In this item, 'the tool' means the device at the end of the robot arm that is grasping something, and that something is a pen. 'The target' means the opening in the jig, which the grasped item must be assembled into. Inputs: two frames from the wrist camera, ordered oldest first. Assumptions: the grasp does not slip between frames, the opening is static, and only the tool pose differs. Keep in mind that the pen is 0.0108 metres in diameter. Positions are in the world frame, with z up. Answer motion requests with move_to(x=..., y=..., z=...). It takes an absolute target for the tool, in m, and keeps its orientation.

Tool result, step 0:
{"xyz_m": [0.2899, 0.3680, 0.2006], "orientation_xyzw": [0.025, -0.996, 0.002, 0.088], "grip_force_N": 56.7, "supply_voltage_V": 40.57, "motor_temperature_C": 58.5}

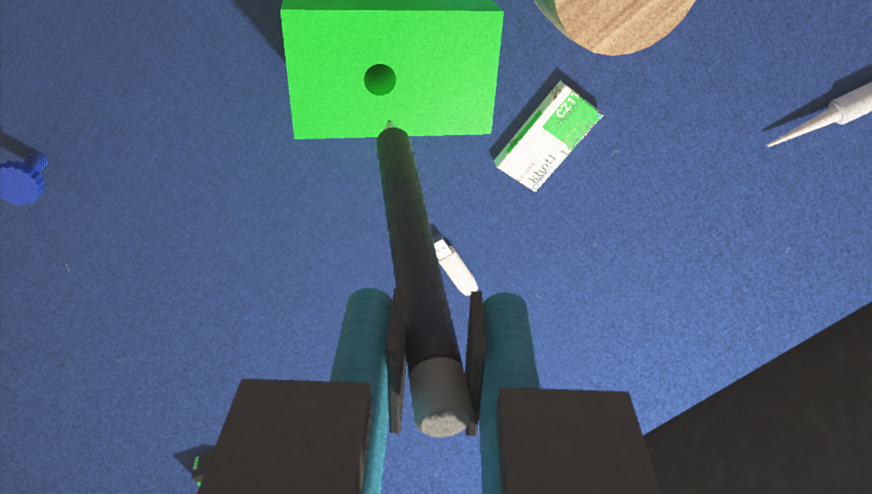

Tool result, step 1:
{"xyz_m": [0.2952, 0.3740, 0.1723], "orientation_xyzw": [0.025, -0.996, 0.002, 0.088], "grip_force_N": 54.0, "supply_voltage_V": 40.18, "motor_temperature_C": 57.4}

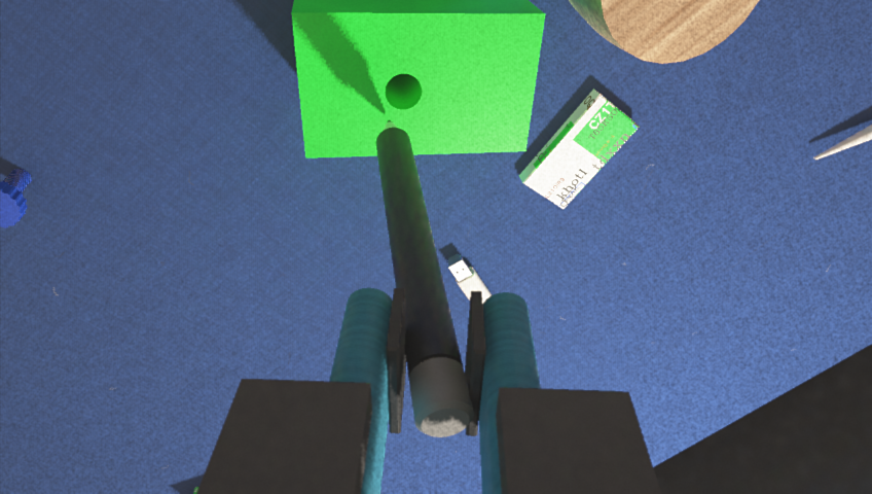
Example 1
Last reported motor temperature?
57.4 C

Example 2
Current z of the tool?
0.1723

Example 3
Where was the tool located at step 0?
[0.2899, 0.3680, 0.2006]
